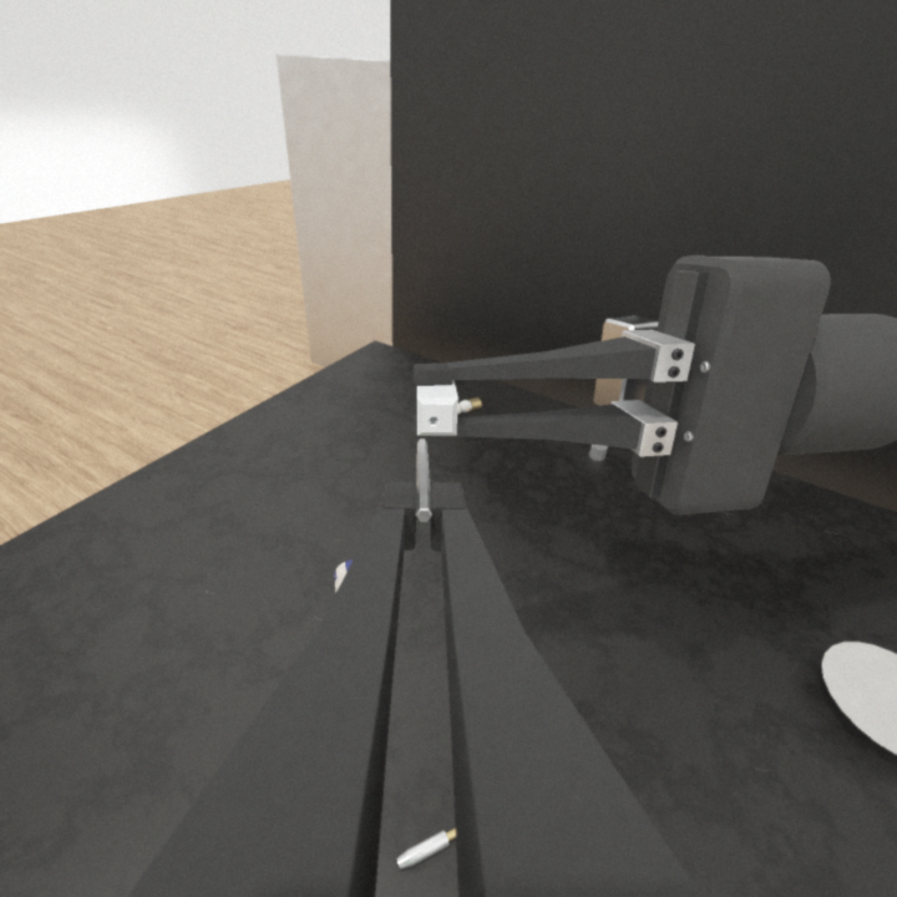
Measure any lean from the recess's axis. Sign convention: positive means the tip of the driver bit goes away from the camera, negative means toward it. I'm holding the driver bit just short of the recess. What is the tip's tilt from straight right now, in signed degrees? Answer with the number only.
12
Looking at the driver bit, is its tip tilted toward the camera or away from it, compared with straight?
away
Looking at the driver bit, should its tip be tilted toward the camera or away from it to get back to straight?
toward
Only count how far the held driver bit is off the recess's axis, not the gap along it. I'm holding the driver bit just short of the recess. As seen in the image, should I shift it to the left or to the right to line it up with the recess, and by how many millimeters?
To the right, 4.8 mm
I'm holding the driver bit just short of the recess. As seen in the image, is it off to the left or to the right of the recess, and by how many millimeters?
To the left, 4.8 mm
